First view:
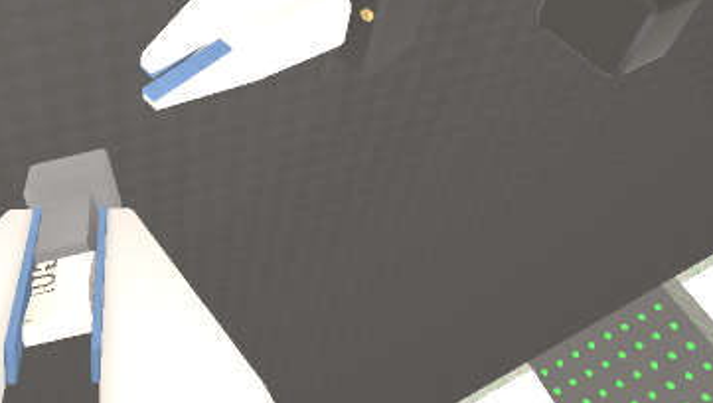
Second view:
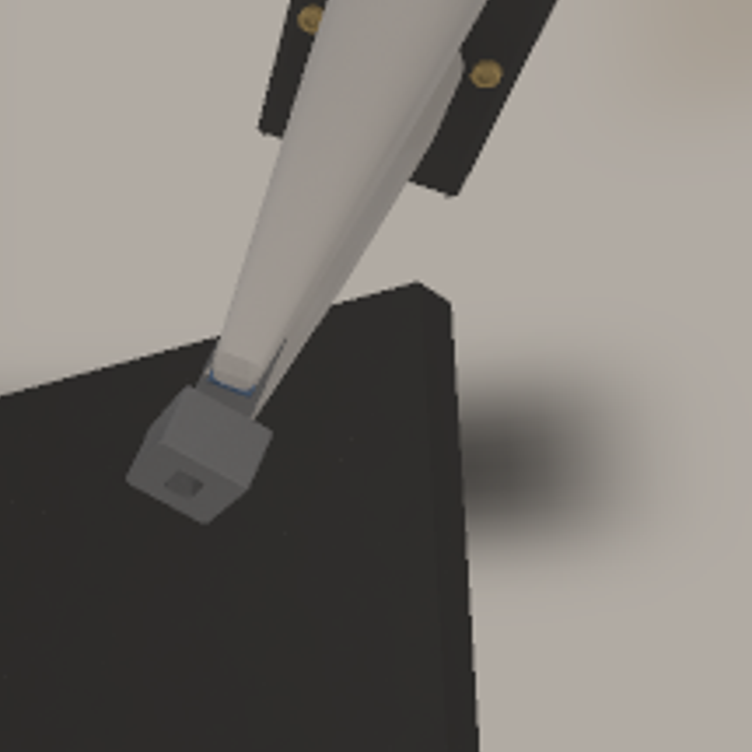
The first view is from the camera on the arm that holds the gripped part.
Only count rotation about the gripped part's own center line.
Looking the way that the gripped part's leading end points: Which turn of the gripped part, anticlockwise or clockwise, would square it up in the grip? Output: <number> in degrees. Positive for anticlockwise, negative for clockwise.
-13.9

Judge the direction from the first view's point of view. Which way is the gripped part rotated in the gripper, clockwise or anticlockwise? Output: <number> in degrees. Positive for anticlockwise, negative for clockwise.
+13.9
